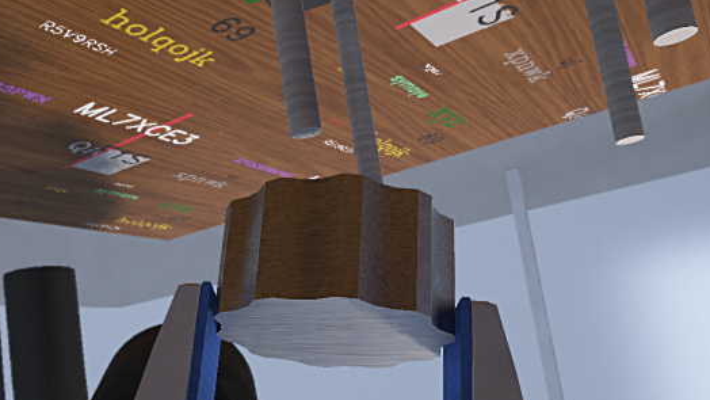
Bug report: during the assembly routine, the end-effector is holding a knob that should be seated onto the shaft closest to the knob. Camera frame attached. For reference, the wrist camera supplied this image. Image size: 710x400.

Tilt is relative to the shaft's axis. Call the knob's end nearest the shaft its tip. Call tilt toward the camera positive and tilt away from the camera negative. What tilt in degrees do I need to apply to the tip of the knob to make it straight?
+14°
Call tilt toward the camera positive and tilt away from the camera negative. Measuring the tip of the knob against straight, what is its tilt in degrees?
-14°
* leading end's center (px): (336, 229)
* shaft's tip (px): (306, 132)
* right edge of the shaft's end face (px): (322, 130)
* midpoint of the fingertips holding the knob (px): (332, 305)
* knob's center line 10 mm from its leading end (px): (333, 290)
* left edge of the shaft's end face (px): (290, 135)
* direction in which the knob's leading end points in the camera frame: [0.10, -0.93, 0.36]
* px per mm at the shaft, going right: 6.4
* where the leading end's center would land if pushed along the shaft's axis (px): (321, 130)
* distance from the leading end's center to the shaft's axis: 2.4 mm
